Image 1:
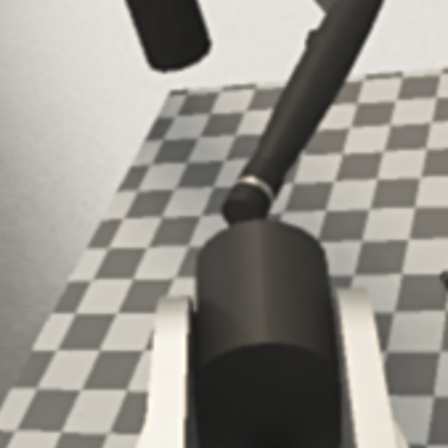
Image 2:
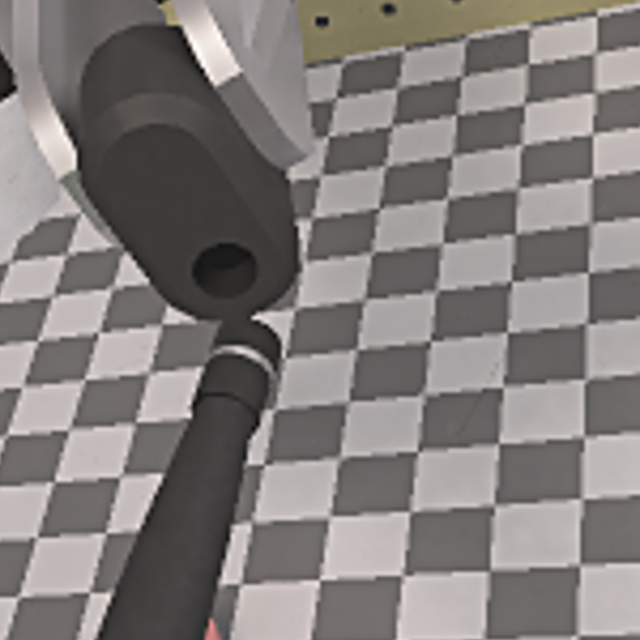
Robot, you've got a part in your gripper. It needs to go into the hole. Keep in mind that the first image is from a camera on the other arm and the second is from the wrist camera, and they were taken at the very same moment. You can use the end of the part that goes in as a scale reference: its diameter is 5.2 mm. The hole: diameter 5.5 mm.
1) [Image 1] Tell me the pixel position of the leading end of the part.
(241,216)

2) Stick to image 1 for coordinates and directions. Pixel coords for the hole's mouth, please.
(265,325)

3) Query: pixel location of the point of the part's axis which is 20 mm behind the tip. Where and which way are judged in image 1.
(297,115)

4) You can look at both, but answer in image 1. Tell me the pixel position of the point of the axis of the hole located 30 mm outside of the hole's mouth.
(256,133)

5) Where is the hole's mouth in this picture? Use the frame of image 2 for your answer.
(225,271)

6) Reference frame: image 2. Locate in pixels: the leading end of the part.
(249,340)

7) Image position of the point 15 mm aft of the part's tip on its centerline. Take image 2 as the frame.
(200,490)

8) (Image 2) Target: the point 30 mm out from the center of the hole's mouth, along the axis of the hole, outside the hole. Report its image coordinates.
(248,491)

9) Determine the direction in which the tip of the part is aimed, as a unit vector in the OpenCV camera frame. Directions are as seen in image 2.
[0.33, -0.70, 0.63]

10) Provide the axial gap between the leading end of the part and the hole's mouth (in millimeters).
14 mm

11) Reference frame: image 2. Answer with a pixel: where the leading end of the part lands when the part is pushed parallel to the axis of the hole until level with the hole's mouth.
(238,246)

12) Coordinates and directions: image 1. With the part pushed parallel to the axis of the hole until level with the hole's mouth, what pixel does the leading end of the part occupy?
(244,316)

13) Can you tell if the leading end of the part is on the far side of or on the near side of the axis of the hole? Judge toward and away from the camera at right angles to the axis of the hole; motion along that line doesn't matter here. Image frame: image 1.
near side

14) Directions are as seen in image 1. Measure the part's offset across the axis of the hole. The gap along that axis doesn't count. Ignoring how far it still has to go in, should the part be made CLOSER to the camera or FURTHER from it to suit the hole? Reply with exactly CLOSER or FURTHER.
FURTHER

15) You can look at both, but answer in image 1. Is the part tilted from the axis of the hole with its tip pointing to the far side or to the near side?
near side

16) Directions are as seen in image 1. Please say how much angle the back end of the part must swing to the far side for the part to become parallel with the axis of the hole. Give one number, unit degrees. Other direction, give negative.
-3.3
